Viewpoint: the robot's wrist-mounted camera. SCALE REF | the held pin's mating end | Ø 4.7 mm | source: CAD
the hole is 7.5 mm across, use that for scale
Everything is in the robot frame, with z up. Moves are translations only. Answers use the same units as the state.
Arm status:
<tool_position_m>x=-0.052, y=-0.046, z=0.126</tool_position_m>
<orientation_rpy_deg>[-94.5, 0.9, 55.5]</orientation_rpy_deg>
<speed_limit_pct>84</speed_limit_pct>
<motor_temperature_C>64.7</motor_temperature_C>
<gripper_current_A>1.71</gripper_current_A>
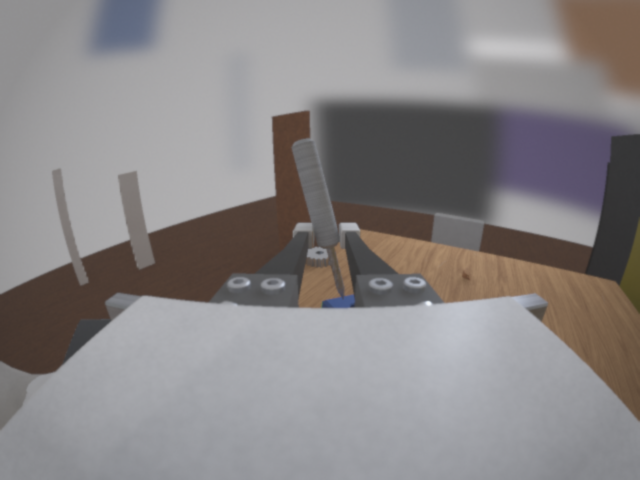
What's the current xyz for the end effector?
x=-0.052, y=-0.046, z=0.126
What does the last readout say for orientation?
[-94.5, 0.9, 55.5]
